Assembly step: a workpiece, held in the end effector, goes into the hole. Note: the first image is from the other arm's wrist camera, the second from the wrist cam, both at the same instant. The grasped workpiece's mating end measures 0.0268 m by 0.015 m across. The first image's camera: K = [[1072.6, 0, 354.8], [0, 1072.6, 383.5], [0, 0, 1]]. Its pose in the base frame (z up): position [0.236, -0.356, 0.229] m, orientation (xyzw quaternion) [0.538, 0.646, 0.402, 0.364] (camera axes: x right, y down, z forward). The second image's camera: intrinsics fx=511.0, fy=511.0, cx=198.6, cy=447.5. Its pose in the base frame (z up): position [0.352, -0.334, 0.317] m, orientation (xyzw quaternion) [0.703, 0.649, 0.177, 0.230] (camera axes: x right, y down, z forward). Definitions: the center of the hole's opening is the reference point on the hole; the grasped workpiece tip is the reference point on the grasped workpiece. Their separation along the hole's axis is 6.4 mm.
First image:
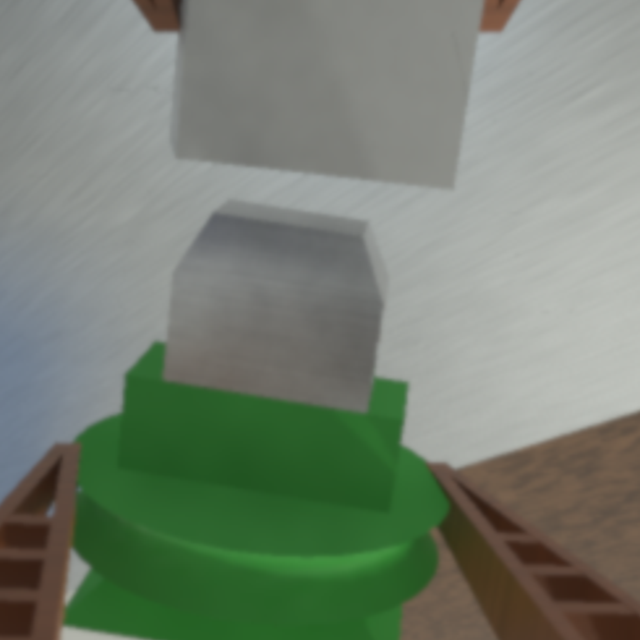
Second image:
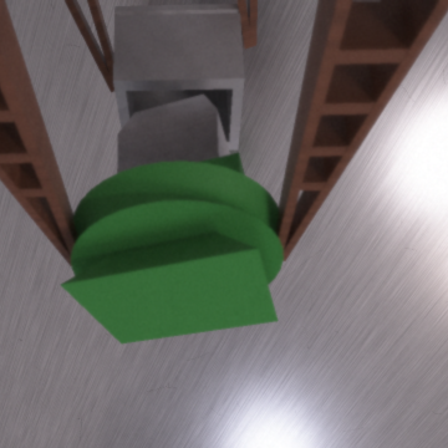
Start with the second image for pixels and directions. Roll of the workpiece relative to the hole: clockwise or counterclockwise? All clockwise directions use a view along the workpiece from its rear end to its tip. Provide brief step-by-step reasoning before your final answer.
Across its tip, its midline runs from (142, 128) to (208, 111)
Matched to the hole, that would run from (139, 120) to (209, 119)
So it's rolled about 16° counterclockwise
Answer: Counterclockwise
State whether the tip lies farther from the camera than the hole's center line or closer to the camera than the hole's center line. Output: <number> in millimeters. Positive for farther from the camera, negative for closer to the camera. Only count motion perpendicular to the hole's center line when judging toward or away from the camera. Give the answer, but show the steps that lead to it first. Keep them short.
The second image: tip at (174, 119), hole at (180, 118)
The first image: tip at (293, 216), hole at (304, 163)
Let g be the gap along the axis, d the offset away from the second image's camera, and s the offset to the right in the second image
s ≈ -1.6 mm
In the second image it looks 0.4 mm out along the axis: 0.67 g + 0.74 d + 0.01 s = 0.4
In the first image it looks 6.9 mm out along the axis: 1.0 g - 0.1 d - 0.02 s = 6.9
Solving: g = 6.3 mm, d = -5.2 mm
Answer: -5.2
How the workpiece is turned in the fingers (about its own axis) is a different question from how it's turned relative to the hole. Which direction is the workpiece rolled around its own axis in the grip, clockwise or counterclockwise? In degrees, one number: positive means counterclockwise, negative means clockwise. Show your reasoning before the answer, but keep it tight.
Across its tip, its midline runs from (142, 128) to (208, 111)
Square in the fingers, that would run from (139, 120) to (209, 119)
So it's rolled about 16° counterclockwise
Answer: +16
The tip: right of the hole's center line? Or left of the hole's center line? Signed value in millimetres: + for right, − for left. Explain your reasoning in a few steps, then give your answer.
Tip at (174, 119), hole at (180, 118)
Gap along the axis ≈ 6.4 mm
Pushed straight in, it lands at (174, 101)
Its miss has a component of 5.7 px left
Scale that way ≈ 3.56 px/mm
Offset = 5.7 / 3.56 = 1.6 mm
Answer: -1.6
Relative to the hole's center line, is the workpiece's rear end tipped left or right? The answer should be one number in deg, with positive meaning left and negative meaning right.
0
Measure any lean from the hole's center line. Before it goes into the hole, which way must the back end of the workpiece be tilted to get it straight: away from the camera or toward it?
The back end must be tilted 2° toward the camera.
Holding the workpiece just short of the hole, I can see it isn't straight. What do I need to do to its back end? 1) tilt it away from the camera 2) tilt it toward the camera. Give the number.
2
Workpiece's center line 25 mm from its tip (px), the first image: (271, 397)
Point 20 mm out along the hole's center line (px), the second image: (181, 175)
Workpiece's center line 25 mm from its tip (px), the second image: (176, 199)
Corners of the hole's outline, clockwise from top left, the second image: (125, 91), (232, 88), (229, 142), (133, 144)
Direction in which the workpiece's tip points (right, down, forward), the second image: [-0.02, -0.98, 0.22]
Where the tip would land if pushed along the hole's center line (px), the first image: (299, 167)
